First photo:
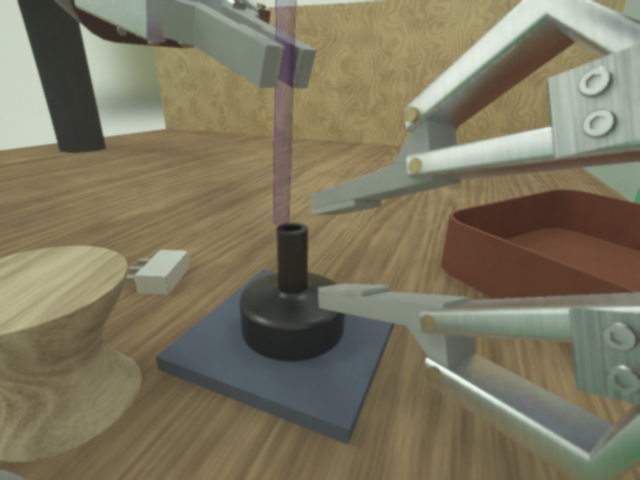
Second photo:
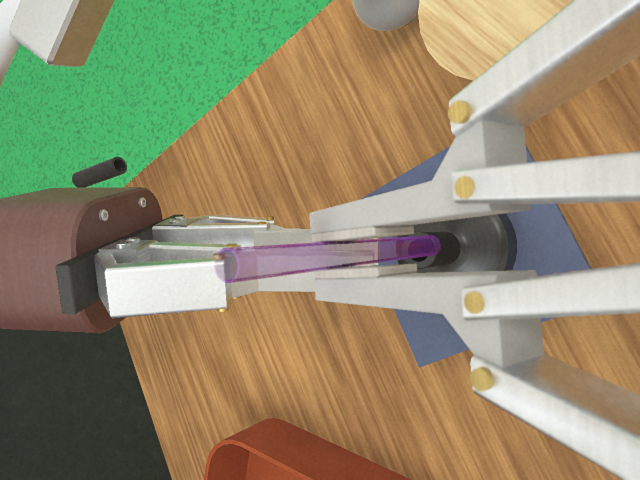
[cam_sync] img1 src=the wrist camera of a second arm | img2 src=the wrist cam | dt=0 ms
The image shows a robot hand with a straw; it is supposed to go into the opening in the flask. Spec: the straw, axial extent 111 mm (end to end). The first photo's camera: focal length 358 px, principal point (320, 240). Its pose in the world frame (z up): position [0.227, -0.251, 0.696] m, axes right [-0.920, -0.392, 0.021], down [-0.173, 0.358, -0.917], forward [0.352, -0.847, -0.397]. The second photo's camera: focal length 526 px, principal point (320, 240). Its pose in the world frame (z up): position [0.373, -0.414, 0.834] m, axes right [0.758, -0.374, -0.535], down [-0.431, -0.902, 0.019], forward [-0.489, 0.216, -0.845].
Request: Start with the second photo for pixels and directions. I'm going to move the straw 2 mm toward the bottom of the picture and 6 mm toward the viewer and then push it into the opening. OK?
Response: No. That move goes the wrong way. Swing the straw's rear end 3° toward the viewer, pivoting on its leading end. Move the straw 2 mm toward the bottom of the picture and 6 mm away from the viewer. Then guide it straight in.
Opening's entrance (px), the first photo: (292, 227)
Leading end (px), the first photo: (281, 223)
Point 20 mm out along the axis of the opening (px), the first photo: (291, 185)
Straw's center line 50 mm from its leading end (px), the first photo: (283, 109)
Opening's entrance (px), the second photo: (418, 250)
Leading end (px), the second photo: (431, 245)
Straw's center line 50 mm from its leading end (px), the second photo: (366, 251)
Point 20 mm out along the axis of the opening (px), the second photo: (397, 252)
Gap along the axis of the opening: 1 mm
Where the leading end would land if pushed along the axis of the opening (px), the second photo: (432, 245)
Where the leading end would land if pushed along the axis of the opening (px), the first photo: (281, 225)
